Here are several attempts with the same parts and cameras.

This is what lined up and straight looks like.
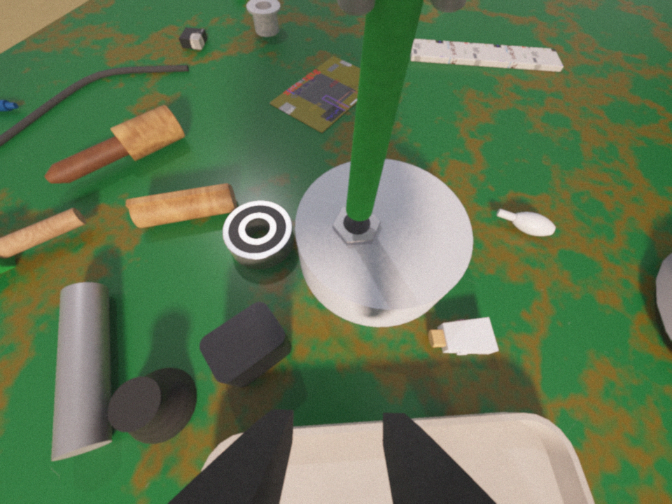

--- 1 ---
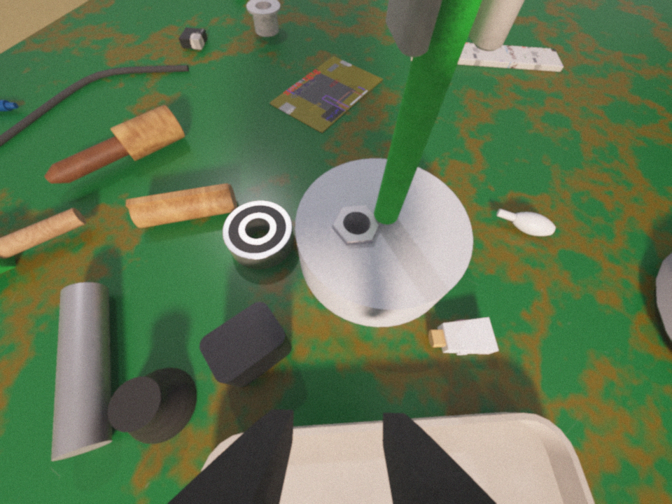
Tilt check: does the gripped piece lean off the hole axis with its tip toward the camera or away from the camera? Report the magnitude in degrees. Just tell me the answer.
0.0 deg
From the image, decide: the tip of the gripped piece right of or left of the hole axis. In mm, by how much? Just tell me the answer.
Right, 13.0 mm
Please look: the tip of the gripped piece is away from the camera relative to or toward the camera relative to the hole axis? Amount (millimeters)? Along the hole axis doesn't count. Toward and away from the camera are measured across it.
Away, 8.4 mm
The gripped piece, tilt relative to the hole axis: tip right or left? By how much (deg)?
0.0 deg

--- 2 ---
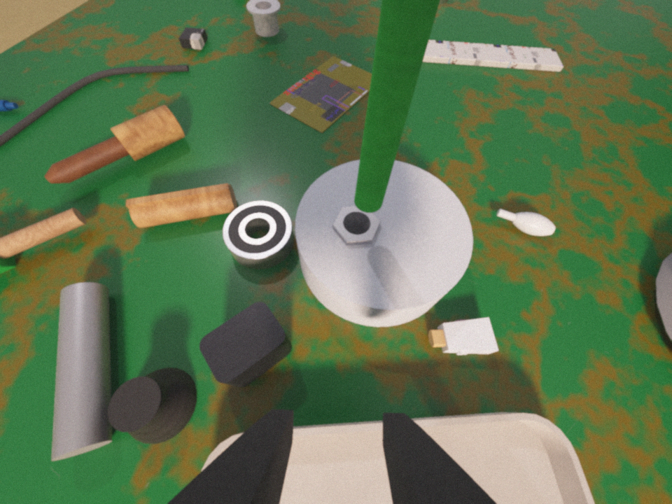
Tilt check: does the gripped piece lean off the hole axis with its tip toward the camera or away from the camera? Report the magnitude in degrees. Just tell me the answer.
0.0 deg
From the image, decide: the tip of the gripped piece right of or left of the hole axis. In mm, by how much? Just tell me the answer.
Right, 3.3 mm
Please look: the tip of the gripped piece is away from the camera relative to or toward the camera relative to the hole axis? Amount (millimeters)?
Toward, 0.8 mm
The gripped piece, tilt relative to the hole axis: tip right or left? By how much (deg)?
0.0 deg

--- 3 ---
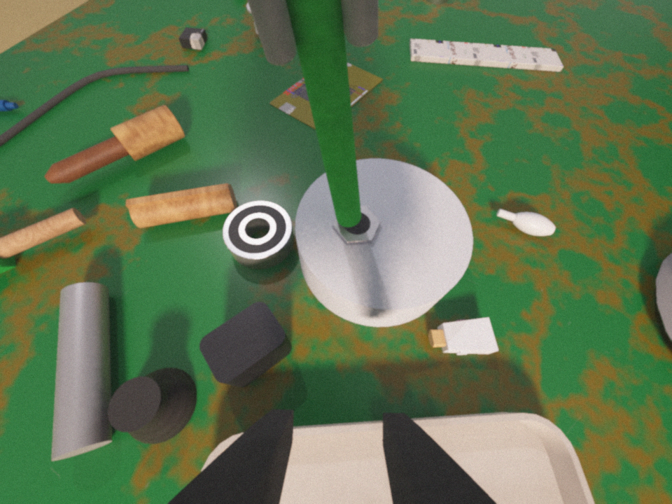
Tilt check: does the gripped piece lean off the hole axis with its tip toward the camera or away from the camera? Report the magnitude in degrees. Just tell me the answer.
Away, 2.1 deg
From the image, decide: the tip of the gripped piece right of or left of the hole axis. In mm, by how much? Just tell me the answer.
Left, 4.4 mm
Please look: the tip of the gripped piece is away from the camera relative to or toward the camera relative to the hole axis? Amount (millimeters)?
Away, 1.4 mm
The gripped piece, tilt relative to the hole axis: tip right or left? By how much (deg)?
Right, 9.0 deg

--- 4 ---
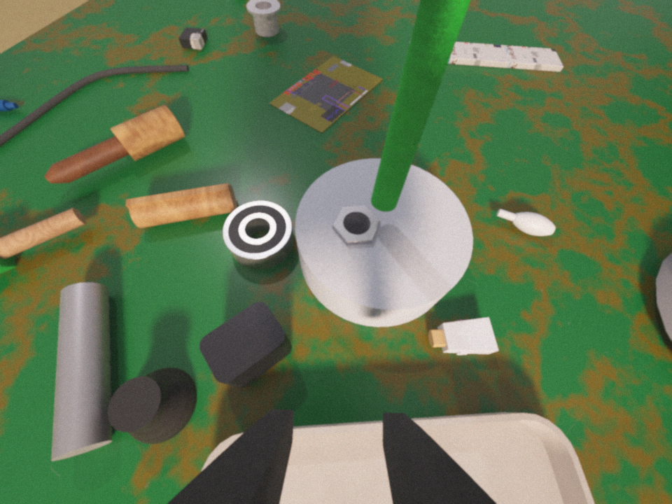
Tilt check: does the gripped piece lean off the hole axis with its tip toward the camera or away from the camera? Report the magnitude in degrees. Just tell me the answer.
Toward, 6.7 deg
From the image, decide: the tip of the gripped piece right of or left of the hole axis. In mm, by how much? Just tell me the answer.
Right, 10.3 mm
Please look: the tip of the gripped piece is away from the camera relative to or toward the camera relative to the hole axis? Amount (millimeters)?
Away, 7.3 mm
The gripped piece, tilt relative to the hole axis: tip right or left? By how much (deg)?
Left, 1.1 deg

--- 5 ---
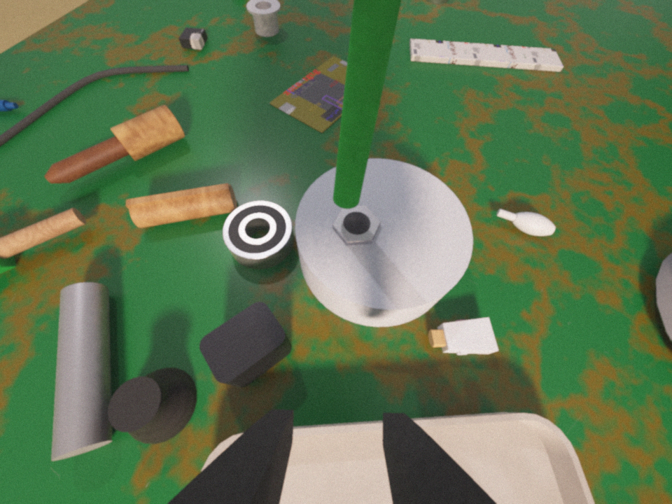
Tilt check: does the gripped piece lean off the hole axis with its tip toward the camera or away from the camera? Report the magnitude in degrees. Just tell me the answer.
Toward, 8.0 deg
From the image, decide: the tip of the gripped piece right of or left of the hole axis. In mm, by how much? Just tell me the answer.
Left, 6.6 mm
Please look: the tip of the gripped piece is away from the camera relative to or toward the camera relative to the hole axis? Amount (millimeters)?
Away, 4.0 mm
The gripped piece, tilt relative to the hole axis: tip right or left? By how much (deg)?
Left, 2.0 deg

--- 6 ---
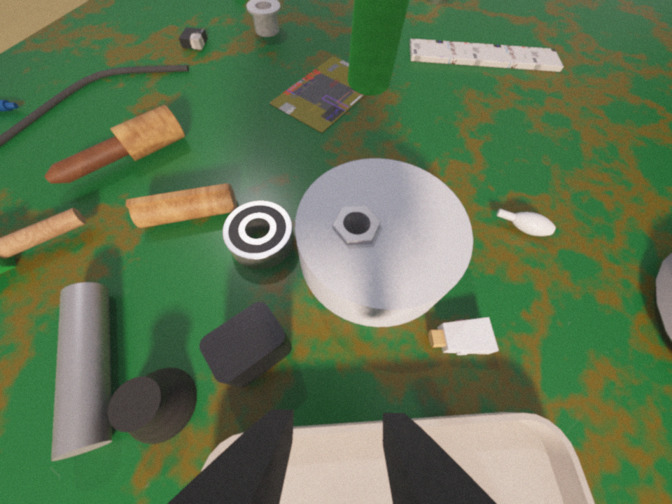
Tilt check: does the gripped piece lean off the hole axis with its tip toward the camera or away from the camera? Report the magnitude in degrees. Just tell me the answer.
Away, 5.3 deg
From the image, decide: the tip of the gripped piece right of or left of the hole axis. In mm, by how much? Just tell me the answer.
Left, 3.5 mm
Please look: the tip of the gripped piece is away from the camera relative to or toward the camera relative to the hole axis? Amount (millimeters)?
Away, 3.1 mm
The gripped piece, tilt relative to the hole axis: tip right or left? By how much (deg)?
Left, 1.4 deg

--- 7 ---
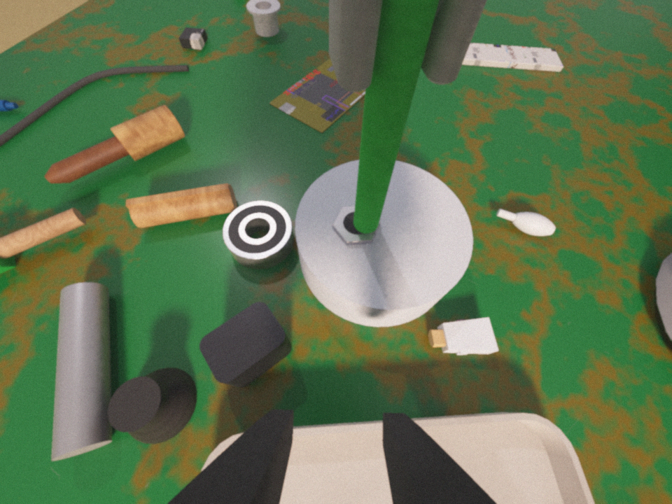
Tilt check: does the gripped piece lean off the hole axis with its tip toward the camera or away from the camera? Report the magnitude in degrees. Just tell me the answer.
Away, 7.0 deg
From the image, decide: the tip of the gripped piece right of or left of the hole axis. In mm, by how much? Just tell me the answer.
Right, 4.4 mm
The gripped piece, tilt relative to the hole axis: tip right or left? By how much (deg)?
Right, 1.3 deg
